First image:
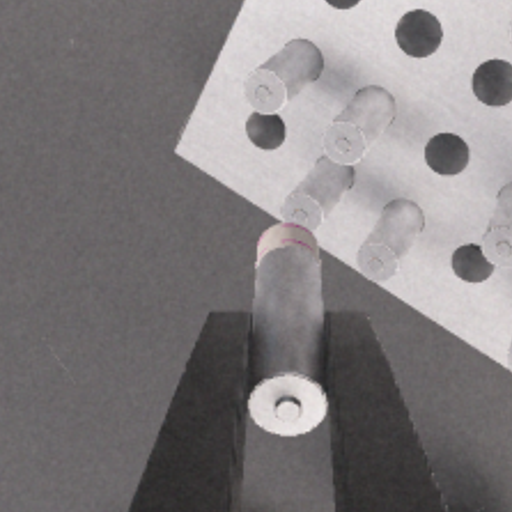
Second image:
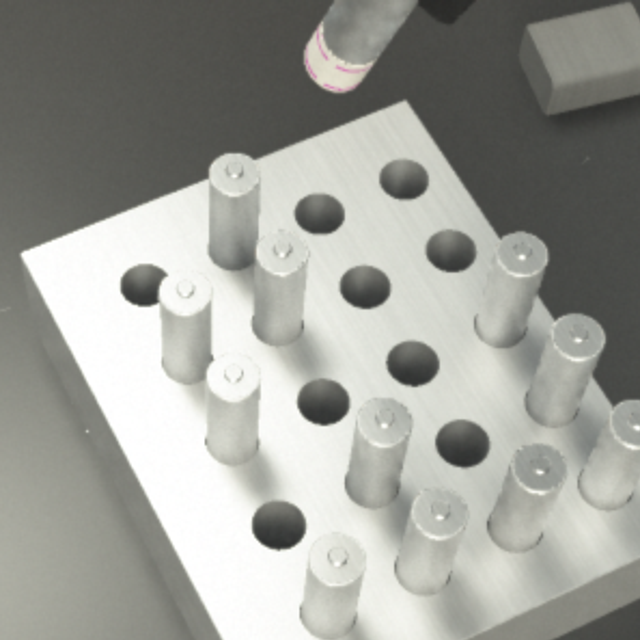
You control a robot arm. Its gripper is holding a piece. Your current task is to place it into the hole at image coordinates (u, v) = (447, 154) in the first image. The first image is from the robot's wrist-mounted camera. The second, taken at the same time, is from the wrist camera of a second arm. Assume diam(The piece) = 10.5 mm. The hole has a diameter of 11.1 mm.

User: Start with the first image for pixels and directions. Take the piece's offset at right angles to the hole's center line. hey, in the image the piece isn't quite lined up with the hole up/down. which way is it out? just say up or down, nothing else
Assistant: up
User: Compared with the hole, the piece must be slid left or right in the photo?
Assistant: Right
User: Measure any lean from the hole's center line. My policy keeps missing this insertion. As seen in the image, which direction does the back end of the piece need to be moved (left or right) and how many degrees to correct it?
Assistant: Left, 20 degrees
